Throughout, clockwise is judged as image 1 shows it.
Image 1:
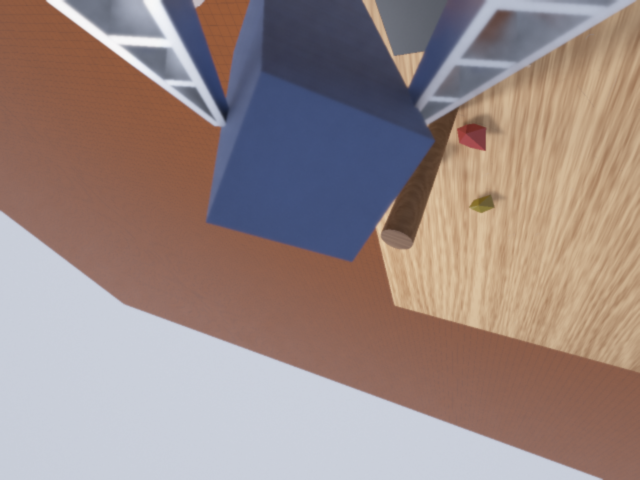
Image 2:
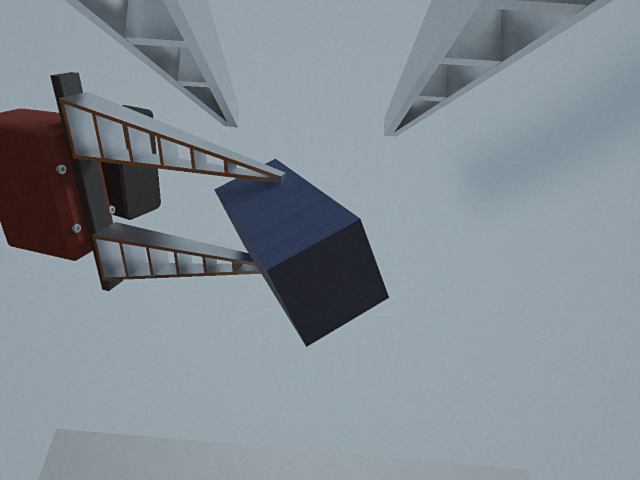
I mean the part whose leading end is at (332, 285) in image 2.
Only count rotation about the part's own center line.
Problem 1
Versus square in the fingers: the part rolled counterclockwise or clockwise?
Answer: Clockwise
